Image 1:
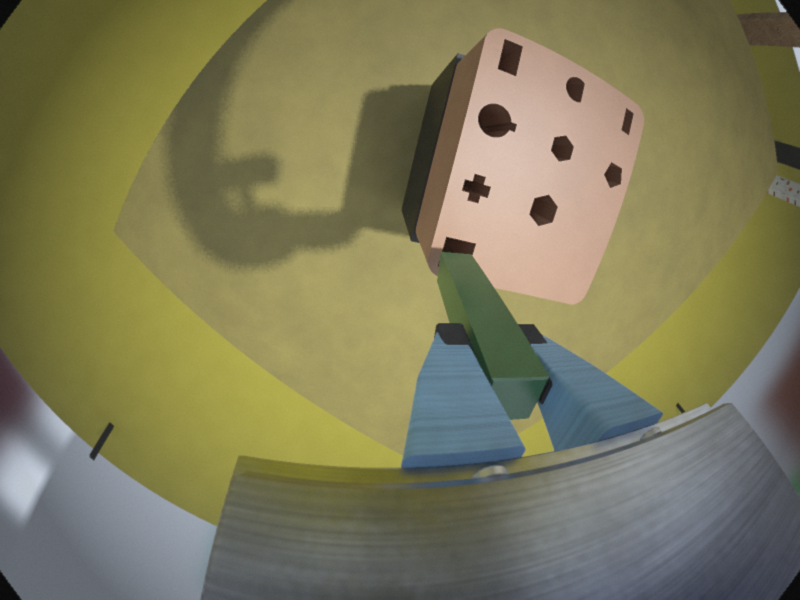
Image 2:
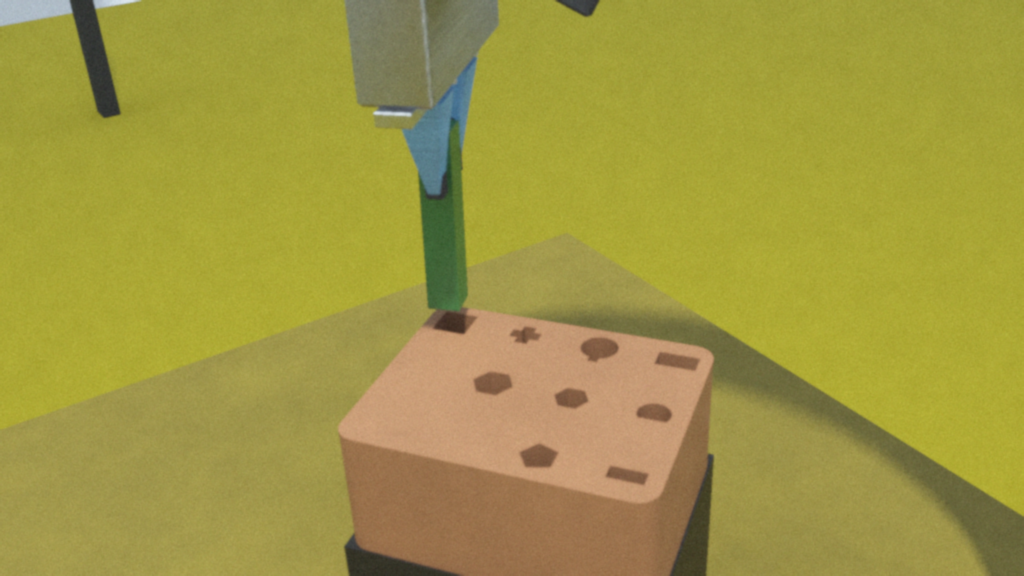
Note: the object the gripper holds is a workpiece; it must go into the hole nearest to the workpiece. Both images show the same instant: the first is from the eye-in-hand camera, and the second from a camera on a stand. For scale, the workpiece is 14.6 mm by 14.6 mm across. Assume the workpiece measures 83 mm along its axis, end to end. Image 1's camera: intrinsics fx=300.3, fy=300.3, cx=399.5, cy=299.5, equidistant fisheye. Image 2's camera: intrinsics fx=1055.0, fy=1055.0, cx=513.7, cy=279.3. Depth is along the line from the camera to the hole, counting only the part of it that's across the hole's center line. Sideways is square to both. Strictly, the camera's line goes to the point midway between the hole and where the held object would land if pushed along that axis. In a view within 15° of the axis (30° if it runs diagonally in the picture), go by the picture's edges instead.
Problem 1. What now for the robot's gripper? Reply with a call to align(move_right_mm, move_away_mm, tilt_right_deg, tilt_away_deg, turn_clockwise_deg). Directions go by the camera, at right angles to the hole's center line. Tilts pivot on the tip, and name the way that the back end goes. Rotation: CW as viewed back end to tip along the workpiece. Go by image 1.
align(4.4, -0.9, 2, 2, 9)
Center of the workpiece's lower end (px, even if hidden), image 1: (453, 267)
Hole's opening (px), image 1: (457, 255)
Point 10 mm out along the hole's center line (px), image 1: (461, 262)
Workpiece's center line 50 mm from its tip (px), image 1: (480, 325)
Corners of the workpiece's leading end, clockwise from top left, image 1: (441, 252), (470, 255), (465, 281), (437, 279)
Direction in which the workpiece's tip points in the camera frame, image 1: [-0.02, -0.47, 0.88]
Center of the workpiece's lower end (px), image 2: (448, 302)
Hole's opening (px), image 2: (455, 322)
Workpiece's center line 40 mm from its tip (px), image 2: (443, 221)
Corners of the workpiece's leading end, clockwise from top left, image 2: (437, 294), (466, 296), (458, 311), (429, 308)
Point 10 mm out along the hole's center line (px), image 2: (453, 303)
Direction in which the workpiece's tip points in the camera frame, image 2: [0.03, 0.89, 0.46]
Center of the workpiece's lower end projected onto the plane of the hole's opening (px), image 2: (449, 318)
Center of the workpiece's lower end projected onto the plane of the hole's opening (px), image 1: (450, 261)
